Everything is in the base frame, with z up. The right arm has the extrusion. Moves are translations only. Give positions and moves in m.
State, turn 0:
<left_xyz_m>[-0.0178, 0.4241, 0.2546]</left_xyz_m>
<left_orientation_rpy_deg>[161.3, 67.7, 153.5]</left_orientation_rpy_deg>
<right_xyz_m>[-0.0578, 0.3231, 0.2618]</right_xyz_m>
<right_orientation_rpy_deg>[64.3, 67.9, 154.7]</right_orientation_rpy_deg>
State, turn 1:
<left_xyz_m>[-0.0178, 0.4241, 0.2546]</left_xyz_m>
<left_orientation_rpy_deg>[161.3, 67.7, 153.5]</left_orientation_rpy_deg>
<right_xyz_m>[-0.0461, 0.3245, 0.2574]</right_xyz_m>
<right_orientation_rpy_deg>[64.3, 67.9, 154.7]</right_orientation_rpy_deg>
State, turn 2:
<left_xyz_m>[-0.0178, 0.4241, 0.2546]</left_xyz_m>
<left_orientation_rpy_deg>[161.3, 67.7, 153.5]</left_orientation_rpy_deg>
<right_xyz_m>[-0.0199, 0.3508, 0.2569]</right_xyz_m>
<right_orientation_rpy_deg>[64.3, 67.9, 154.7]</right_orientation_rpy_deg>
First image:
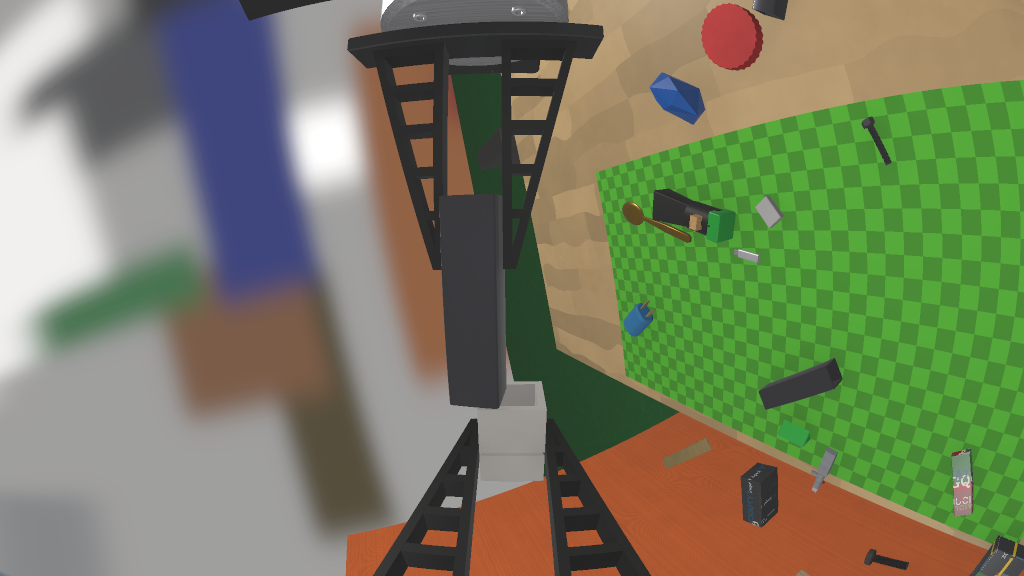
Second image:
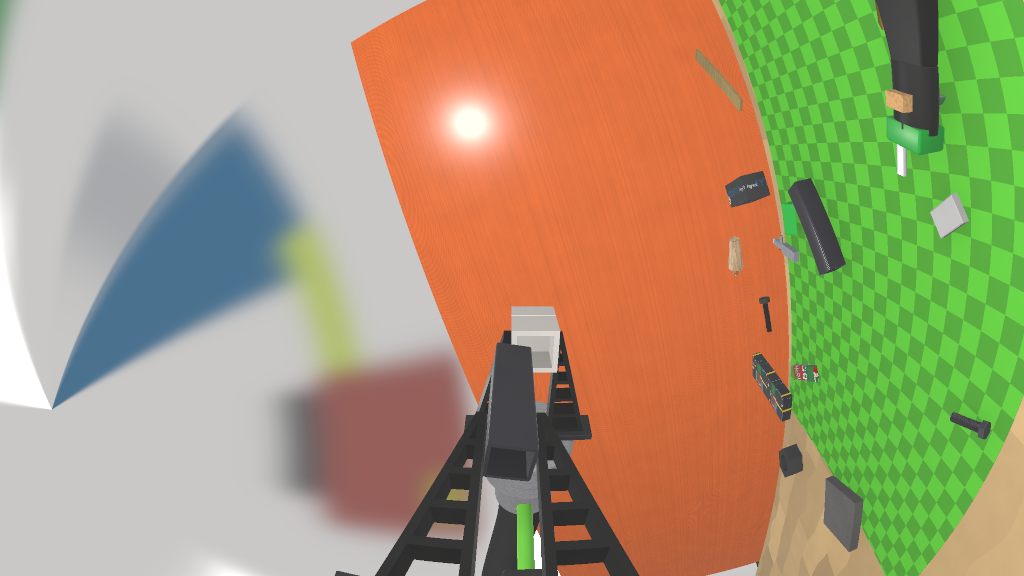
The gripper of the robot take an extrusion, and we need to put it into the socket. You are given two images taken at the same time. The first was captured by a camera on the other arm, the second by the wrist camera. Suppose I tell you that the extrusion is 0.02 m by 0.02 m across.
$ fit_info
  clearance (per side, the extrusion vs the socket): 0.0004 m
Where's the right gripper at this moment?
[-0.0199, 0.3508, 0.2569]

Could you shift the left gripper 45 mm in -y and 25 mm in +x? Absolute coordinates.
[0.0072, 0.3791, 0.2546]
